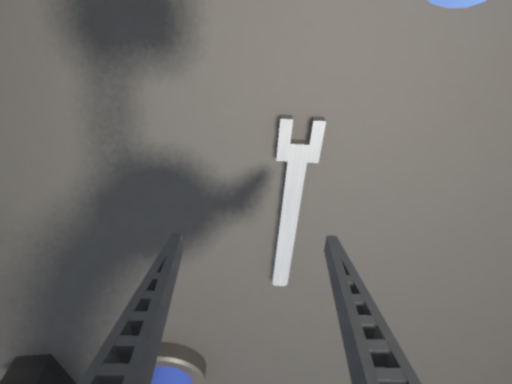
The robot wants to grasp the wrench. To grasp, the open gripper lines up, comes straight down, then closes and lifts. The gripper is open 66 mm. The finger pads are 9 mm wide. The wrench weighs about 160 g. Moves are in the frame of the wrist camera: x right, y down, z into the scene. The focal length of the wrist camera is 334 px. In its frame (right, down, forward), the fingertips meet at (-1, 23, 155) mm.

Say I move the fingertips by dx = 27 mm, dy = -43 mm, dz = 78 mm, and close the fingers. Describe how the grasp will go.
The fingers miss it, and close on air.
